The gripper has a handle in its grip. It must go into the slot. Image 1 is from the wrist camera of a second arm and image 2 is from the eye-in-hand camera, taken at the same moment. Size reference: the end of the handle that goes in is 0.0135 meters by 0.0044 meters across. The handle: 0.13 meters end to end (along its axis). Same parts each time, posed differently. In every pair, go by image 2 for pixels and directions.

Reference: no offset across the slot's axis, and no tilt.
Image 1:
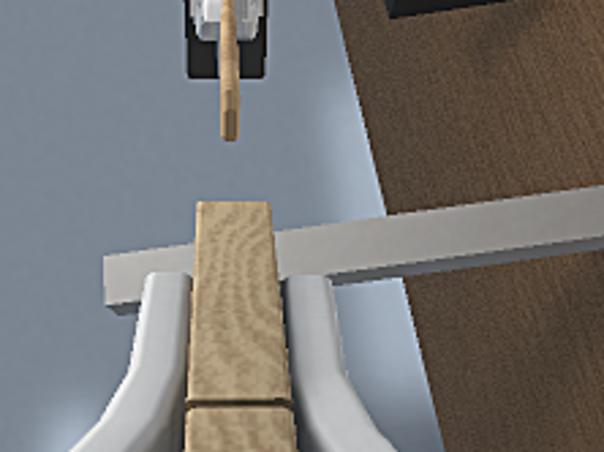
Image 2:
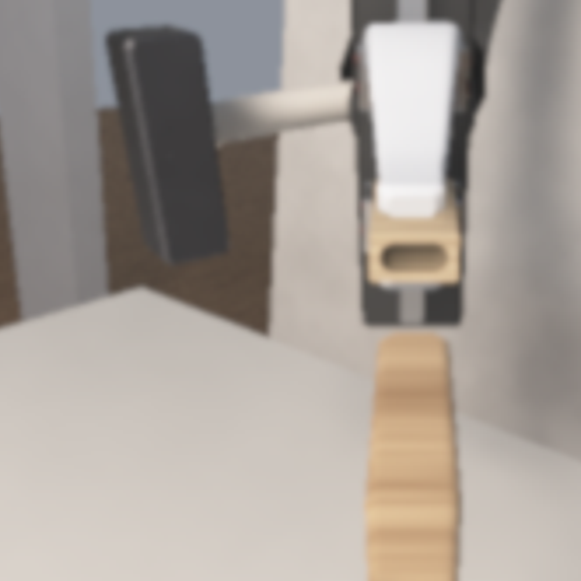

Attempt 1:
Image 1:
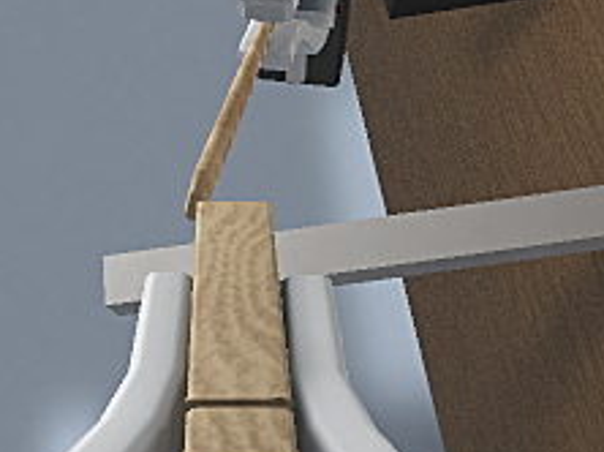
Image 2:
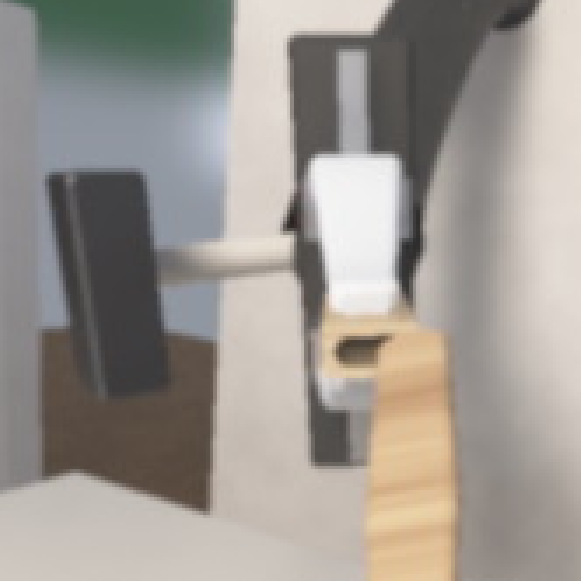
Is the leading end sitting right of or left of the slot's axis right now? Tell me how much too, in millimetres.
Right, 7.5 mm

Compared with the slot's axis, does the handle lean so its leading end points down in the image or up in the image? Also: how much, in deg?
Up, 14°

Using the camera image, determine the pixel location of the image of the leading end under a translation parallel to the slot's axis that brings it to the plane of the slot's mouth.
(405, 315)

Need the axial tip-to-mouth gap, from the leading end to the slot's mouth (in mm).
22.1 mm

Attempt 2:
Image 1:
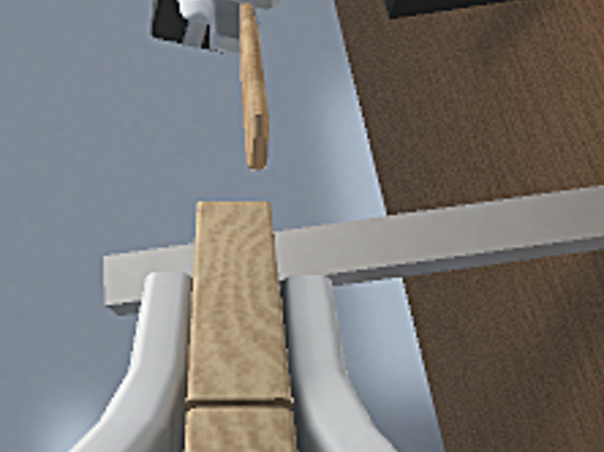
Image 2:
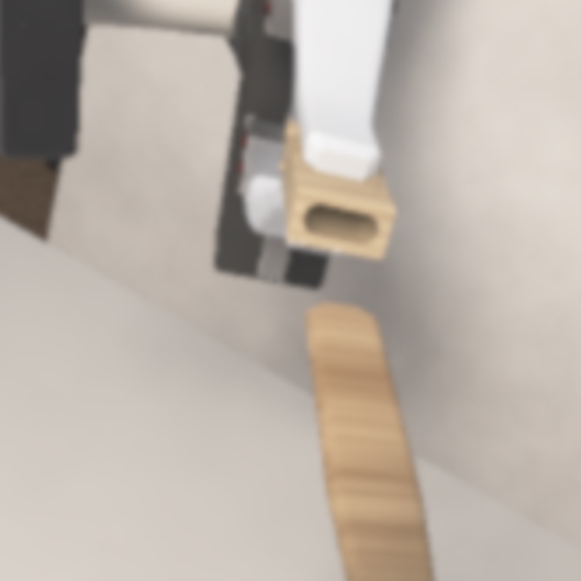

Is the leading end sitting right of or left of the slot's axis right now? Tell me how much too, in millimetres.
Left, 3.6 mm

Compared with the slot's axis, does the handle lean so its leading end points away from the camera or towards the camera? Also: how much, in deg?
0°

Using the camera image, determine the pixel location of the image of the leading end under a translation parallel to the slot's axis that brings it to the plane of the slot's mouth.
(328, 247)

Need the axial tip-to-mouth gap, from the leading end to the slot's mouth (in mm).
27.6 mm

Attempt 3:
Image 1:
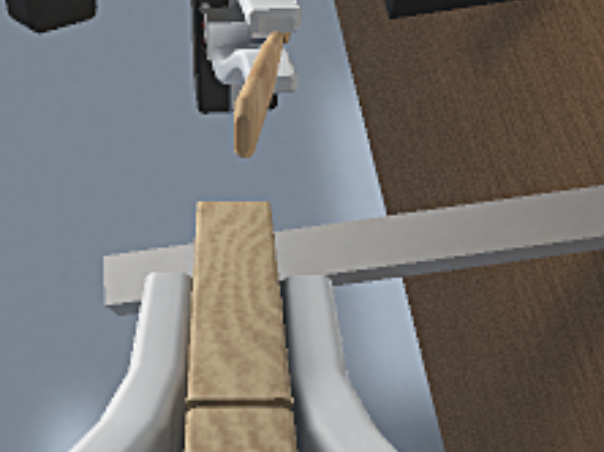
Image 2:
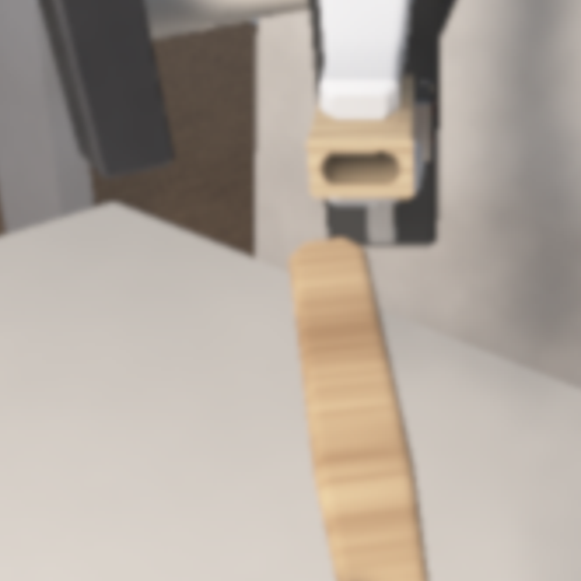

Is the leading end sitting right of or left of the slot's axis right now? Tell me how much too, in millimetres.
Left, 4.1 mm

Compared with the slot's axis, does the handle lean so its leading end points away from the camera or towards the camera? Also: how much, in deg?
Towards, 7°

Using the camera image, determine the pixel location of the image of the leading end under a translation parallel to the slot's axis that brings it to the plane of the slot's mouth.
(338, 180)

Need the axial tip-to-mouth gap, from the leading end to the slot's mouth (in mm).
29.6 mm
